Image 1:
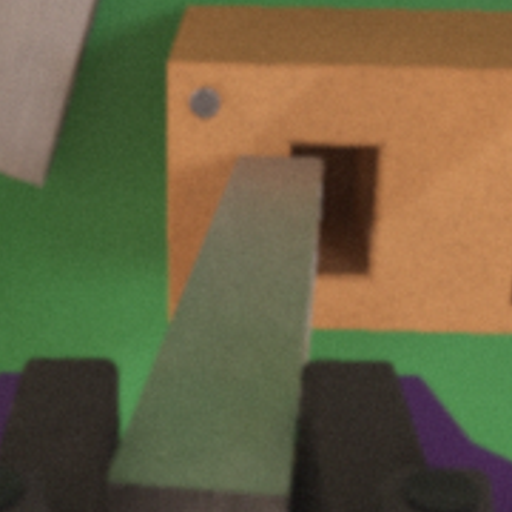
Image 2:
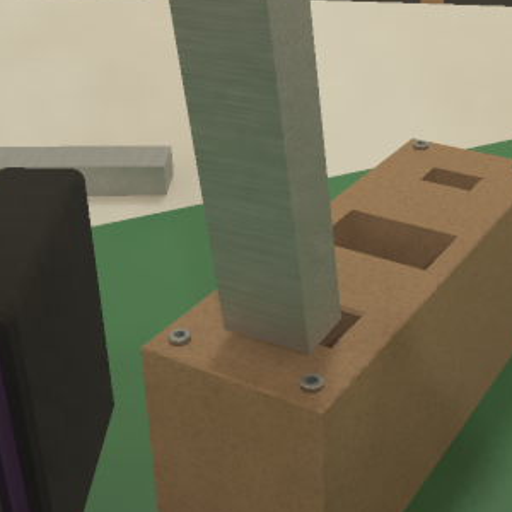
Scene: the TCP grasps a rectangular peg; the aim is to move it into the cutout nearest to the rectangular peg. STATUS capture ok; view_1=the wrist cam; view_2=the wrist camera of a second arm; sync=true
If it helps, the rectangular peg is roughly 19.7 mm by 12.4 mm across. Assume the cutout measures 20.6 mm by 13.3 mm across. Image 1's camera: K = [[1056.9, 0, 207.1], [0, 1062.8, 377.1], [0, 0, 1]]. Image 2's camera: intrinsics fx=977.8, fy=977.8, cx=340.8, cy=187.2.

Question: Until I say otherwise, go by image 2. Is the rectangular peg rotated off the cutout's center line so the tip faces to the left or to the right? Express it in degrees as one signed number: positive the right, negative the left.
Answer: 5

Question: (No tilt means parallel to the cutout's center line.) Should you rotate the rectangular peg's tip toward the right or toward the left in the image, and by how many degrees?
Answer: Toward the left, 5°

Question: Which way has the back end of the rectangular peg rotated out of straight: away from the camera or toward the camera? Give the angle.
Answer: Toward the camera, 3°

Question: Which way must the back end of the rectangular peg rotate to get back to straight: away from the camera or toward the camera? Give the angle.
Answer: Away from the camera, 3°

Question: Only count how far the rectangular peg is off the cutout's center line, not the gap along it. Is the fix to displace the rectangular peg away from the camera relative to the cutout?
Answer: Yes

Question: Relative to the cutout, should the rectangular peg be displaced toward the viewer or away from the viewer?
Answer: Away from the viewer

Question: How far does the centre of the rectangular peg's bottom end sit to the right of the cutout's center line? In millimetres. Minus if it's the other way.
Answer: -4

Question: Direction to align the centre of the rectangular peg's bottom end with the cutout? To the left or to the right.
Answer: right

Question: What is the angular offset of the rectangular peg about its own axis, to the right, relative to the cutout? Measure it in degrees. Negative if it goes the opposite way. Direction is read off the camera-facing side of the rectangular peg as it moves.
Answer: 0
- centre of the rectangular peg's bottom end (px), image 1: (277,221)
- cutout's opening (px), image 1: (331,213)
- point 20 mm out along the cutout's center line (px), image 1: (340,261)
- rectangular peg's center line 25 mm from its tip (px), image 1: (265,277)
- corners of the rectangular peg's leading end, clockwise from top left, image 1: (239,154), (323,158), (315,285), (235,281)
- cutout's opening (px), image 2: (302,315)
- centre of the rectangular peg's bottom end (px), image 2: (282,324)
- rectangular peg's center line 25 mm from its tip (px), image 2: (268,215)
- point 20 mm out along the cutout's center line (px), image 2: (300,229)
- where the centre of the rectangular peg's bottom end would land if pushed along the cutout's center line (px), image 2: (283,335)
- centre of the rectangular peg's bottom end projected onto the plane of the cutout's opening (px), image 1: (277,215)

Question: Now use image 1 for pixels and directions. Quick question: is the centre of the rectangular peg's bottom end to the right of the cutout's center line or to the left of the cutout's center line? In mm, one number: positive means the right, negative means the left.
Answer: -8

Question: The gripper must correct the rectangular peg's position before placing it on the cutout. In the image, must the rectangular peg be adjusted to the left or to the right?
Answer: To the right
